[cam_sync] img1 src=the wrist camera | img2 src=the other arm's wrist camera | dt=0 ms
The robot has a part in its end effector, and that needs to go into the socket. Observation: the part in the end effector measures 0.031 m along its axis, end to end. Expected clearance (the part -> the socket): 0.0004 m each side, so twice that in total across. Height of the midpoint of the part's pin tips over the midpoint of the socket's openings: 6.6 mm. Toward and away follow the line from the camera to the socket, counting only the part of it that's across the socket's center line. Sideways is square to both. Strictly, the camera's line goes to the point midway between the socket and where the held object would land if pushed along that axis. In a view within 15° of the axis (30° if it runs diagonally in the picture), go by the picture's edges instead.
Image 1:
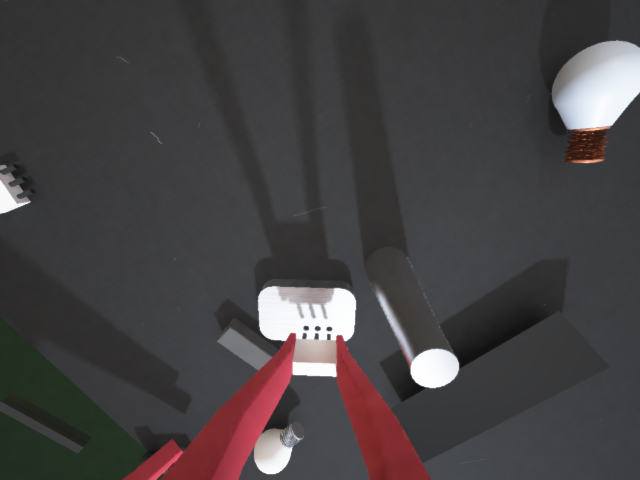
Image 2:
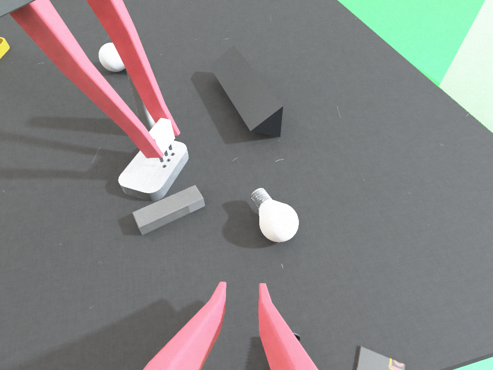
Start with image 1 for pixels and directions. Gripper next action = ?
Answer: It's lined up and straight, so guide it straight in.

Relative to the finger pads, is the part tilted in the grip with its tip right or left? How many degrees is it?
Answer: 0 deg
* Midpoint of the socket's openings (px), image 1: (317, 328)
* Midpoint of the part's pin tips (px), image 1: (316, 334)
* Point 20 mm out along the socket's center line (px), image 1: (316, 348)
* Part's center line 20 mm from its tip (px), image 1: (315, 355)
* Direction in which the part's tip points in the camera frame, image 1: [0.03, -0.31, 0.95]
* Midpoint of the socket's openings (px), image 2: (168, 159)
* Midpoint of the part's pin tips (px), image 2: (166, 154)
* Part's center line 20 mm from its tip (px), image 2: (161, 138)
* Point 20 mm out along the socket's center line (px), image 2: (163, 143)
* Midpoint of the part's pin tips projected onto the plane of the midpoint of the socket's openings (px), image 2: (168, 160)
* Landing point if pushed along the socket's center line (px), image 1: (317, 328)

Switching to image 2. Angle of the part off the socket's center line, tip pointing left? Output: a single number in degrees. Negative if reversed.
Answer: 0
